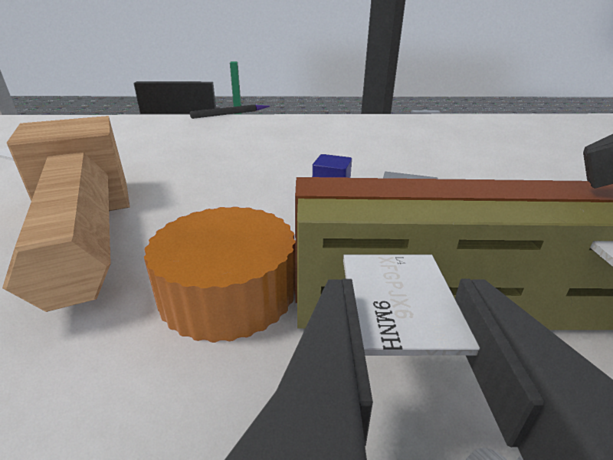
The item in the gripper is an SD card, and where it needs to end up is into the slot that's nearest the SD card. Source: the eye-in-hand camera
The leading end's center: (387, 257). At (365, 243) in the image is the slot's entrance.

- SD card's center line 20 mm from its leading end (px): (404, 309)
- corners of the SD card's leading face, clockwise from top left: (343, 254), (431, 254), (430, 260), (343, 260)
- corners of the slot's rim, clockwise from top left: (323, 238), (409, 239), (407, 248), (322, 247)
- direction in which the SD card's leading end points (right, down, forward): [-0.01, -0.52, 0.86]
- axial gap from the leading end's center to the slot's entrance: 9 mm
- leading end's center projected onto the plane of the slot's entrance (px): (381, 240)
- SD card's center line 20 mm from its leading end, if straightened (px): (404, 309)
